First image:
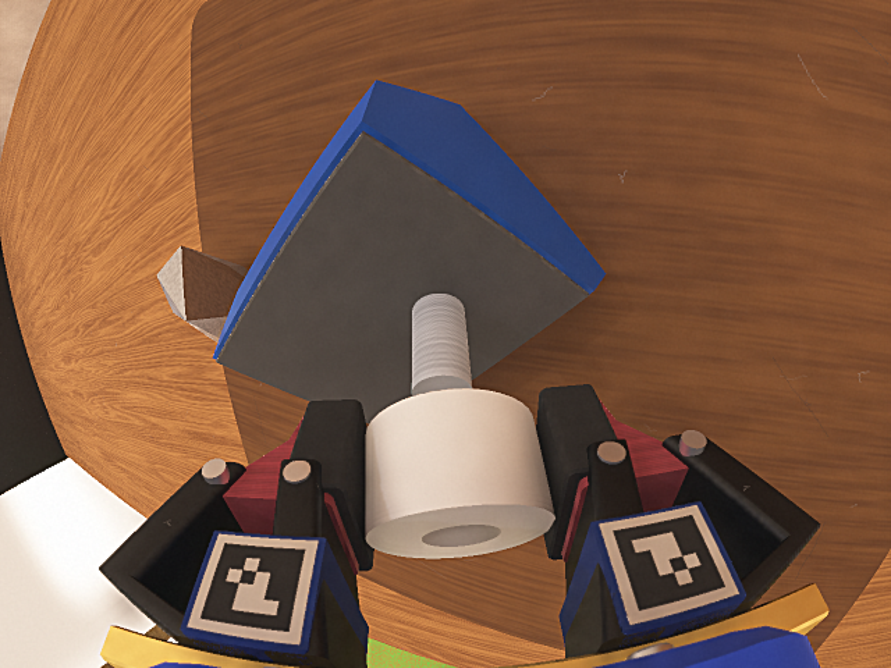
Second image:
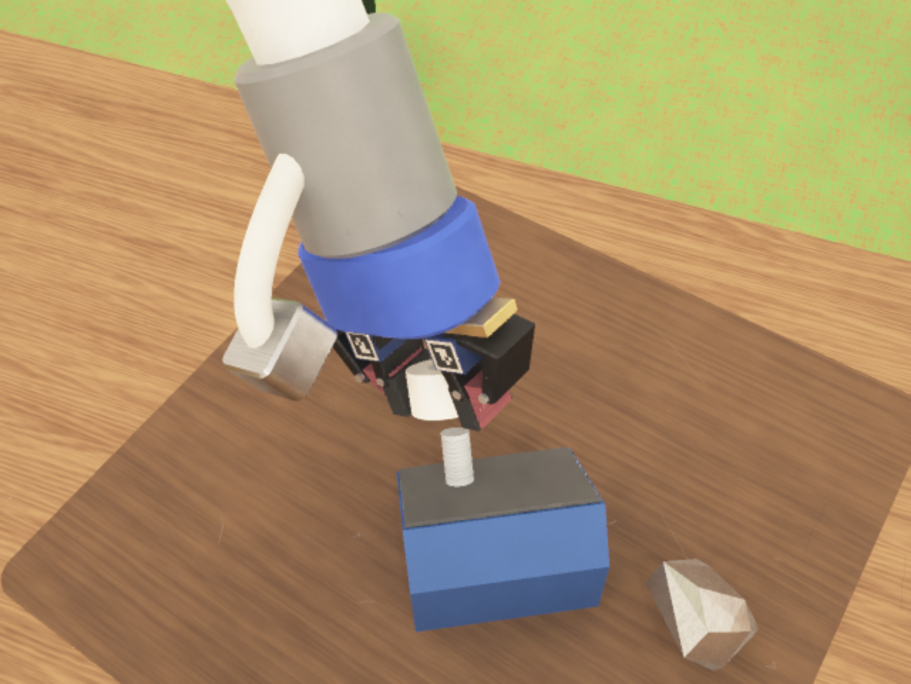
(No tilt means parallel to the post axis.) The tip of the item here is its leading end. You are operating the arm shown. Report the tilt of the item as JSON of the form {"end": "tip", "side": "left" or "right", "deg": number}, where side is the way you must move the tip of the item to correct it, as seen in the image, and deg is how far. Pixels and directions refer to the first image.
{"end": "tip", "side": "right", "deg": 3}
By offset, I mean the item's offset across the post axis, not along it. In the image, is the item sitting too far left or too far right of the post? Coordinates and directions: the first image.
Right
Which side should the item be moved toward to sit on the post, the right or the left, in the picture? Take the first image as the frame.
left
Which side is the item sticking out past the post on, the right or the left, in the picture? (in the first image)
right
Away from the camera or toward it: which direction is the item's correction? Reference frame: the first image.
Away from the camera.
